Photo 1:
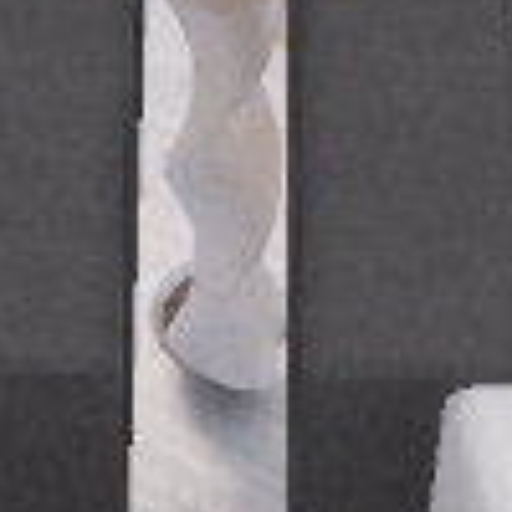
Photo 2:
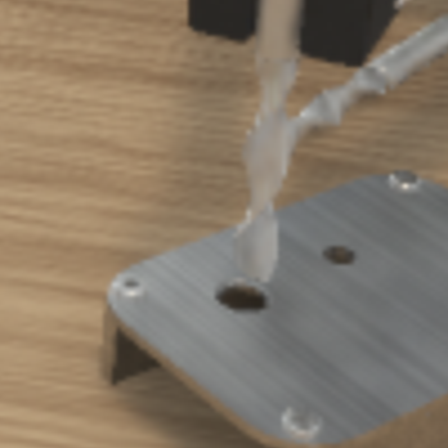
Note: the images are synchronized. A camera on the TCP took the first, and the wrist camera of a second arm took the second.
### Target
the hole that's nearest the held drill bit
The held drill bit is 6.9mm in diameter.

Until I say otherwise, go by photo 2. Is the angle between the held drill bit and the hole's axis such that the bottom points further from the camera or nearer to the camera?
Further
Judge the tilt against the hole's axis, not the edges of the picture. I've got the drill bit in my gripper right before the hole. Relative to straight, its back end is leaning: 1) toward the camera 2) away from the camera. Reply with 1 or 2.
1
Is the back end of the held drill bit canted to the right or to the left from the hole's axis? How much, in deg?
0.0°
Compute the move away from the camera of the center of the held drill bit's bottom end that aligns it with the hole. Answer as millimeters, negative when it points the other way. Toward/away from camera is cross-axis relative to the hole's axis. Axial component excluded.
-4.1
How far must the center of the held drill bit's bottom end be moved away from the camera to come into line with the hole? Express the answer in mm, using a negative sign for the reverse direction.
-4.1
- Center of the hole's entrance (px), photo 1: [220, 314]
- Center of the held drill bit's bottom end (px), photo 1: [222, 359]
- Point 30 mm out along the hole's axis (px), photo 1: [223, 35]
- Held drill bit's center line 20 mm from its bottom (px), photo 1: [221, 168]
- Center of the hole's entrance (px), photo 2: [243, 295]
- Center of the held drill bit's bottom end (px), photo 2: [252, 270]
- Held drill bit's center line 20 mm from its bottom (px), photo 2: [265, 159]
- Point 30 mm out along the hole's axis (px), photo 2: [263, 121]
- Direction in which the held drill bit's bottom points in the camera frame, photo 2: [-0.03, 0.83, 0.56]
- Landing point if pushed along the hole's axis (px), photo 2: [251, 280]
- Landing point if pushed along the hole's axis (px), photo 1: [222, 375]
